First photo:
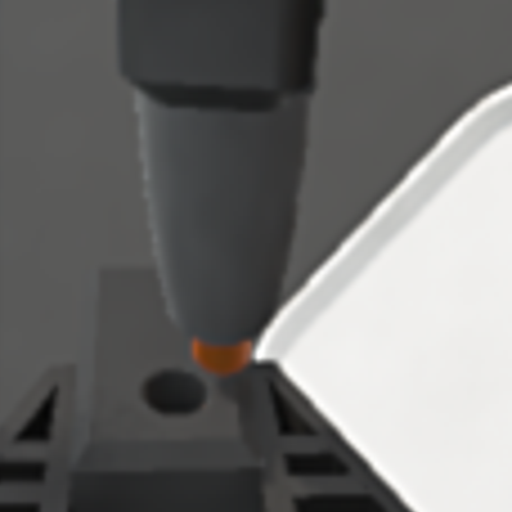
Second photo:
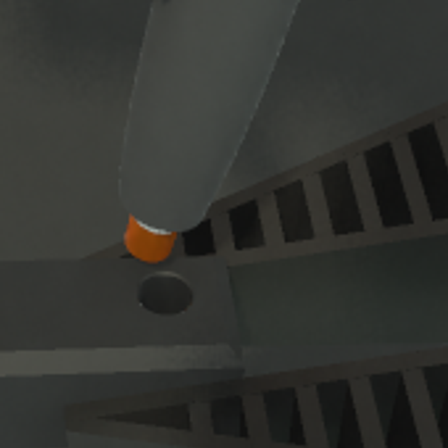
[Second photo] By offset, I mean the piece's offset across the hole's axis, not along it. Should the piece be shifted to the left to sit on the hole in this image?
No
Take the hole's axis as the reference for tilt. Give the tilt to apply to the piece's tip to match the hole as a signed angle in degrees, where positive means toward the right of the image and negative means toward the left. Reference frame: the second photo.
+11°
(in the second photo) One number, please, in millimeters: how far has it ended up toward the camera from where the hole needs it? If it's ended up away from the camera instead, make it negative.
-4 mm
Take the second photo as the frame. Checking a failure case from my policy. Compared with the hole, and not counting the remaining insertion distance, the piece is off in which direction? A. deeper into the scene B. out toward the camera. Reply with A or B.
A
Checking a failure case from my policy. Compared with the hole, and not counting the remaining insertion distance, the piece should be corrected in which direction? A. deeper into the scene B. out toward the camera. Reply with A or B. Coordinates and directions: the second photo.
B
